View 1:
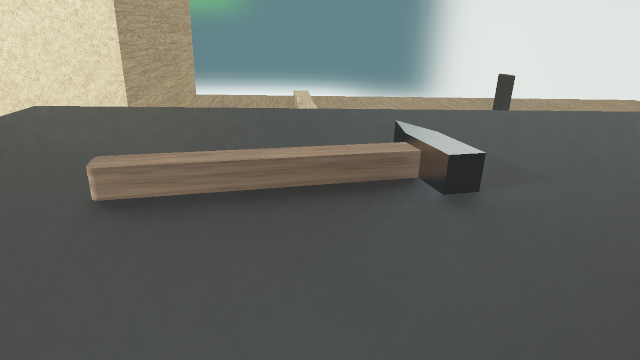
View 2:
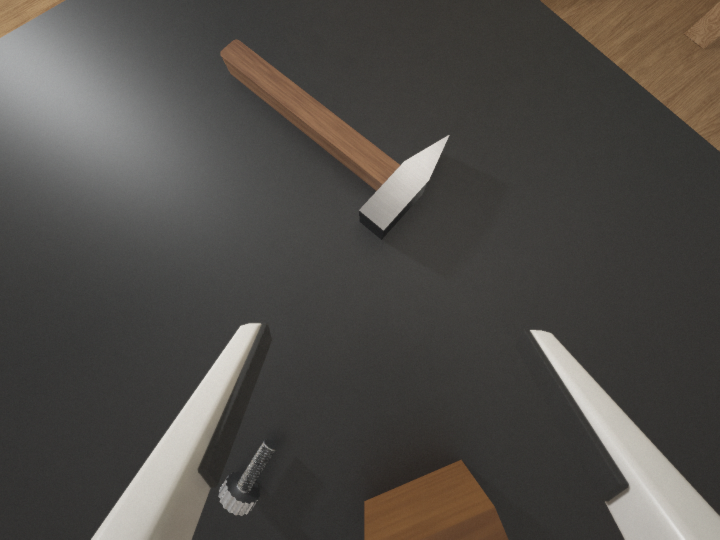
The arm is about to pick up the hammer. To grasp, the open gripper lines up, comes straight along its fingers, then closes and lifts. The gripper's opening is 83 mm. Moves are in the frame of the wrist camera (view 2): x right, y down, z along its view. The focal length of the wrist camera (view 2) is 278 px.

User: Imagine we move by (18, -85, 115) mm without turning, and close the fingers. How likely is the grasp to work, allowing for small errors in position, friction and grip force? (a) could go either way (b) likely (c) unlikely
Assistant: a

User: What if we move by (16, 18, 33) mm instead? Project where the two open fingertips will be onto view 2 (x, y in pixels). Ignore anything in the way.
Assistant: (328, 353) and (511, 358)

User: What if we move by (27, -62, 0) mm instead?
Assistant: (349, 146) and (598, 150)

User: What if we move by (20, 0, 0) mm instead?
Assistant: (330, 330) and (579, 337)

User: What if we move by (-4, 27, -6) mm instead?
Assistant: (250, 419) and (516, 427)
